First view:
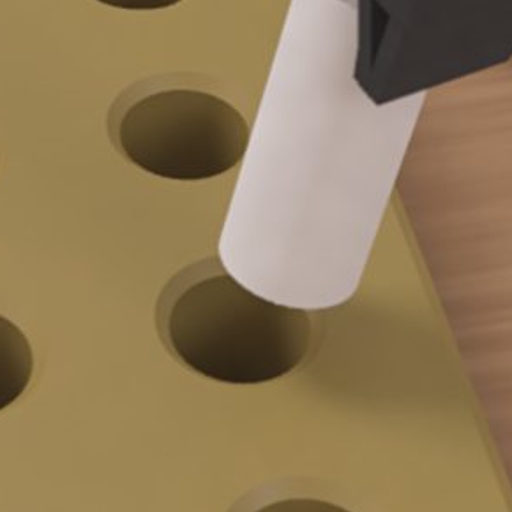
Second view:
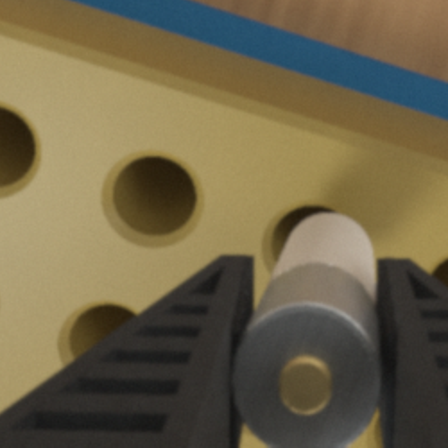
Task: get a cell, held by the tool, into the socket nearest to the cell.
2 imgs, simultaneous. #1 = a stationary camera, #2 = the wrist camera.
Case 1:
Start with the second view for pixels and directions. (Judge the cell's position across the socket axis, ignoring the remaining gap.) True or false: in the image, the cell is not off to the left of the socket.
True

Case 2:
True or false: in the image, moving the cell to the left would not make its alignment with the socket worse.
True

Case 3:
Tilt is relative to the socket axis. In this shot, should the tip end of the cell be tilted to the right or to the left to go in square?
It should be tilted to the left.

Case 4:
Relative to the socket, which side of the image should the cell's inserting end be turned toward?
Left

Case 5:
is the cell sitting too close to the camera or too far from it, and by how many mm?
too close to the camera, 3.1 mm

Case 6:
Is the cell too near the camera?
Yes

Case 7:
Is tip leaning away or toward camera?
away

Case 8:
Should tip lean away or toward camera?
toward
